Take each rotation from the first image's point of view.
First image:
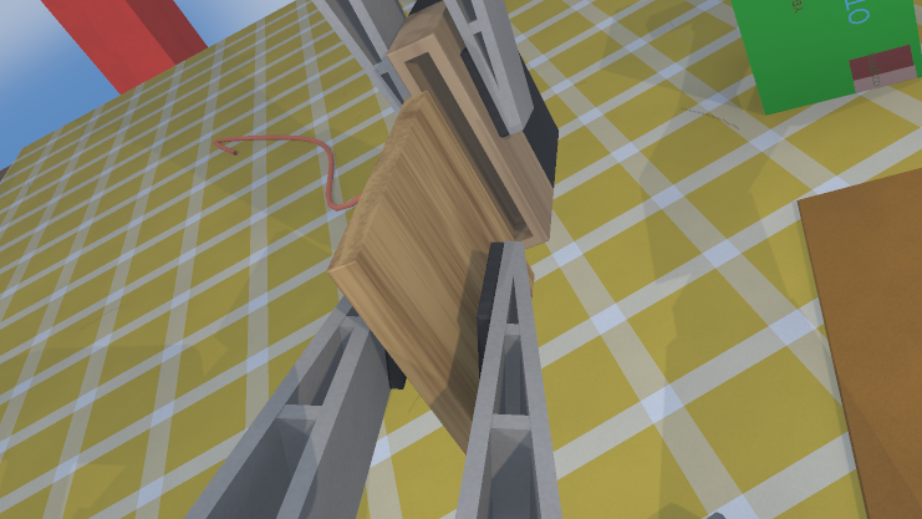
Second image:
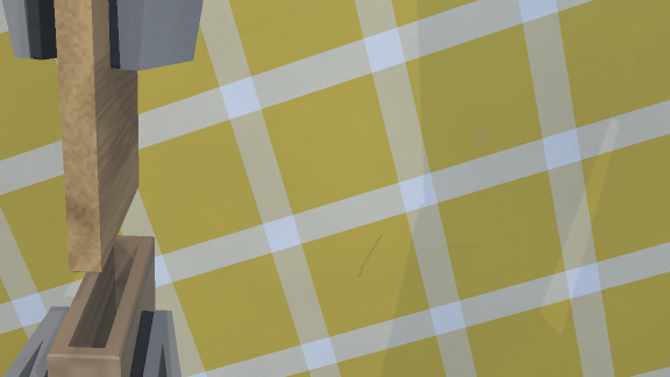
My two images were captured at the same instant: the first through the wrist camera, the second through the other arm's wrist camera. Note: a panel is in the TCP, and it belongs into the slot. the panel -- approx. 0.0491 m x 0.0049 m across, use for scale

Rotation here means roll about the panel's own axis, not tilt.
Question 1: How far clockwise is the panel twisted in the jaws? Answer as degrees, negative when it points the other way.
-26

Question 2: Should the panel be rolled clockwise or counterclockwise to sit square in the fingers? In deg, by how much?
Clockwise, 26 degrees
